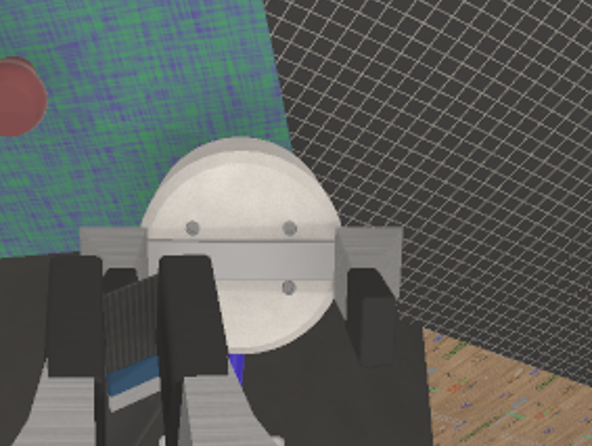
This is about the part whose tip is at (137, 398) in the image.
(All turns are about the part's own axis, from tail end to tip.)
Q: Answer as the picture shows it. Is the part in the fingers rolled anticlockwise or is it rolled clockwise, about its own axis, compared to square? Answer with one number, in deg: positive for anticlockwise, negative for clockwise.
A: 28
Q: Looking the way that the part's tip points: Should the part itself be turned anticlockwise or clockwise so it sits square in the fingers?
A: clockwise
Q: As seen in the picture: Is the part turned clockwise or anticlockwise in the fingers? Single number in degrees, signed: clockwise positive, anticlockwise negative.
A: -28
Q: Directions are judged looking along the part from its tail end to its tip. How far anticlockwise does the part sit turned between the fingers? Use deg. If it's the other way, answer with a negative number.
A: 28
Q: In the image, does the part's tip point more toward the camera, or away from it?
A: away
